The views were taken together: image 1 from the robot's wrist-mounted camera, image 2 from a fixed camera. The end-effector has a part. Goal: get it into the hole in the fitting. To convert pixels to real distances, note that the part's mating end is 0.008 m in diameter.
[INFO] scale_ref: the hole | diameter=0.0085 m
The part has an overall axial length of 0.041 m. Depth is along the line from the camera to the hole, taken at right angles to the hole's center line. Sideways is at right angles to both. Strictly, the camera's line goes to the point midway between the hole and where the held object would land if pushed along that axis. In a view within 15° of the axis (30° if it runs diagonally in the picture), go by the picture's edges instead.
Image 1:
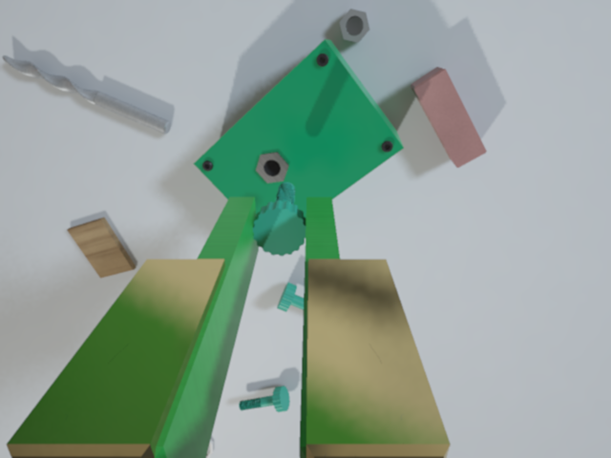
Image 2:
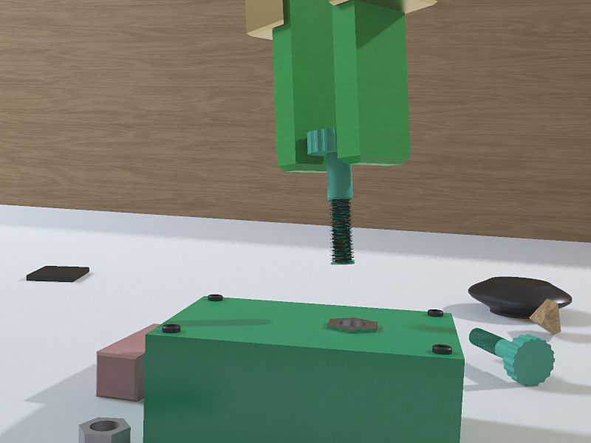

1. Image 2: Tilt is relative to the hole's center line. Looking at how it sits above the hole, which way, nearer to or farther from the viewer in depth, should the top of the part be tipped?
Toward the viewer

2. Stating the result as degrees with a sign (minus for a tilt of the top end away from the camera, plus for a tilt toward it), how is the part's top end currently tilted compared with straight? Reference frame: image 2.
-4.9°

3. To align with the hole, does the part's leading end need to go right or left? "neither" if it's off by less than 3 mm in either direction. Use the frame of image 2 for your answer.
Right

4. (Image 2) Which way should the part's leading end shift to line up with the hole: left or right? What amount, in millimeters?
4 mm right

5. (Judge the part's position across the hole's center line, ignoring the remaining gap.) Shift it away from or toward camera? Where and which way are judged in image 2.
Toward
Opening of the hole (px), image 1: [272, 168]
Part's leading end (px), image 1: [286, 190]
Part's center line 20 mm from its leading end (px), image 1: [283, 208]
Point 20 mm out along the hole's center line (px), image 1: [262, 182]
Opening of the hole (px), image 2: [352, 323]
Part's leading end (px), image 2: [342, 264]
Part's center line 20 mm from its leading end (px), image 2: [340, 199]
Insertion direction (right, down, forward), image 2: [-0.04, 1.00, 0.09]
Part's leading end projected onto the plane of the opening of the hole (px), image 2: [340, 315]
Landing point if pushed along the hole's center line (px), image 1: [292, 178]

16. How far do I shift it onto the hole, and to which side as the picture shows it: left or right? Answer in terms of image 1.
11 mm to the left

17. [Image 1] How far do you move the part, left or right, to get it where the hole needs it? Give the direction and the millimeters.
11 mm left
